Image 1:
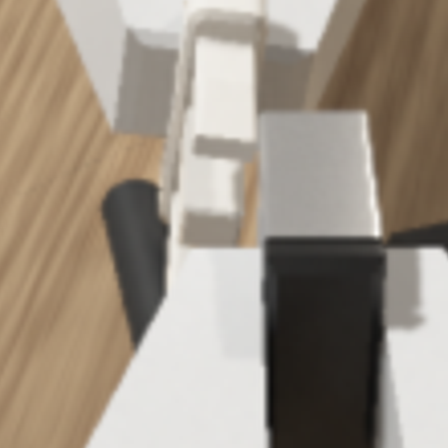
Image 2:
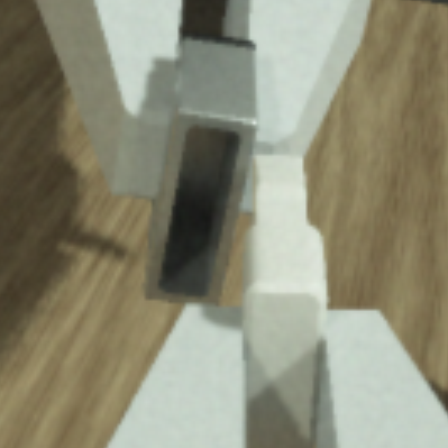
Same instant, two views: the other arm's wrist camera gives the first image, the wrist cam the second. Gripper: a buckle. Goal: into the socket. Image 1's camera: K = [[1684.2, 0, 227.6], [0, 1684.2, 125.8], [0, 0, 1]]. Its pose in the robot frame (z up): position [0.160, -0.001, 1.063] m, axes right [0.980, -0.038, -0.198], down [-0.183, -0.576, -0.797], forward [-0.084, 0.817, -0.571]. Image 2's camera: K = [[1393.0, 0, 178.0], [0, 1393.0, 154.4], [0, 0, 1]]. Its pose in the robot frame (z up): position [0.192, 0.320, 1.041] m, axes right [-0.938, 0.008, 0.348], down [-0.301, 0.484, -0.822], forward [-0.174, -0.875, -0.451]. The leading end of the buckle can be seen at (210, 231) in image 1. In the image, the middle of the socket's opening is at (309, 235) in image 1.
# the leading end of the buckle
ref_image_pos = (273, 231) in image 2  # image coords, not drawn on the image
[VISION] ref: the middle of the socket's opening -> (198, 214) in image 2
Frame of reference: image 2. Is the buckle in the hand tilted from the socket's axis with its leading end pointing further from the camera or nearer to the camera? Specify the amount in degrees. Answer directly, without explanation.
0°
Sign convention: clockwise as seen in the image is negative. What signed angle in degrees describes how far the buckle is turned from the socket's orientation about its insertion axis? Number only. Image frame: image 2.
8
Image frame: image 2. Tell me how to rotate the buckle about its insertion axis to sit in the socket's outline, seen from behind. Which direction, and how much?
Clockwise, 8 degrees
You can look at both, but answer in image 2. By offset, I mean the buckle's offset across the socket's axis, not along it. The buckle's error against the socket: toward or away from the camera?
Away
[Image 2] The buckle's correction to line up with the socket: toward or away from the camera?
Toward
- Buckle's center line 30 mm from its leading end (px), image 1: (212, 92)
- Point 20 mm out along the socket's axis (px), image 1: (302, 138)
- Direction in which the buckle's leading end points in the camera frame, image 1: [0.00, 0.54, -0.84]
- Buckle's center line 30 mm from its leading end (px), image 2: (279, 363)
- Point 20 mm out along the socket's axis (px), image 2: (194, 296)
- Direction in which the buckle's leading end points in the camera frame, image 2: [0.04, -0.51, 0.86]
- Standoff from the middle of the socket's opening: 1.1 mm
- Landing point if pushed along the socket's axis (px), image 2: (273, 227)
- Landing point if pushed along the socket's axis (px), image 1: (210, 237)
